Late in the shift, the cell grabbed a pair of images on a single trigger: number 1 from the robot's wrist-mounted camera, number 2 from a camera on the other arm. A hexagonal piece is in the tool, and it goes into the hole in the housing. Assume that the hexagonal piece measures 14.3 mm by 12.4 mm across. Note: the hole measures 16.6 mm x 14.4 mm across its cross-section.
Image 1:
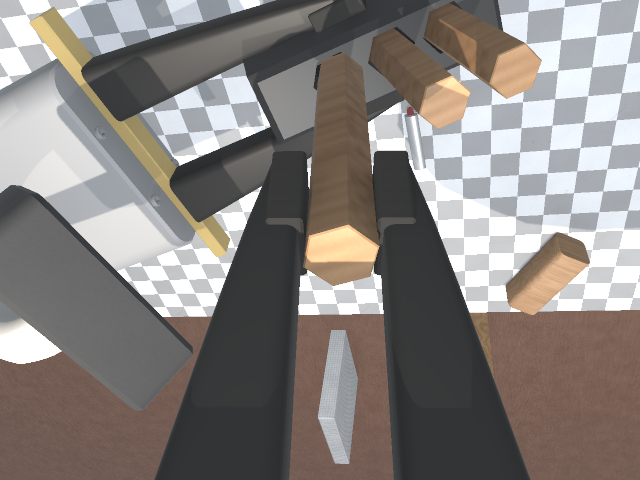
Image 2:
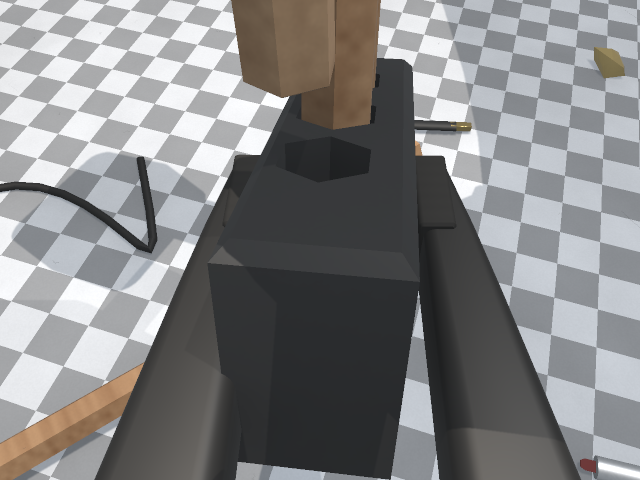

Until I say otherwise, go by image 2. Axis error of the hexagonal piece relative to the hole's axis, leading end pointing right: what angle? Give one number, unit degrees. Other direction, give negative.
+3

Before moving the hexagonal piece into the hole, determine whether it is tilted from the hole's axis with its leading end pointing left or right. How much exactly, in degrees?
3 degrees right

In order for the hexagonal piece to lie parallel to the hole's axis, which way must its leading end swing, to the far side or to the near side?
near side

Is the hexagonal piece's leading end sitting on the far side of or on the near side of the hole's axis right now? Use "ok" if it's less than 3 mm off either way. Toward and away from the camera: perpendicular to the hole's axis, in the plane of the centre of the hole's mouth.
ok

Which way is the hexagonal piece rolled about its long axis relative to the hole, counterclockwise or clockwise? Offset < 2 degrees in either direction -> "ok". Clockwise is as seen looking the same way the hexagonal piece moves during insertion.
ok
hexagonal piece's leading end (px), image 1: [339, 75]
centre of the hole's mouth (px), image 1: [336, 77]
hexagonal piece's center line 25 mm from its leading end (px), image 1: [340, 110]
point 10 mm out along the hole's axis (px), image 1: [343, 87]
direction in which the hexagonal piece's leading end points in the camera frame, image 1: [0.01, -0.60, 0.80]
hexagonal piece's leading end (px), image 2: [290, 72]
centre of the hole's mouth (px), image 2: [324, 157]
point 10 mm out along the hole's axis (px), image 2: [326, 96]
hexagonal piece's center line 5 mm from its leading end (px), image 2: [287, 40]
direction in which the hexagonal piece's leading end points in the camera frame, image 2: [0.02, 0.69, 0.73]
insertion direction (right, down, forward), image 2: [-0.02, 0.83, 0.56]
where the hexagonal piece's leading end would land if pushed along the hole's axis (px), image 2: [291, 155]
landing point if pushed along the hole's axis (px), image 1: [331, 62]
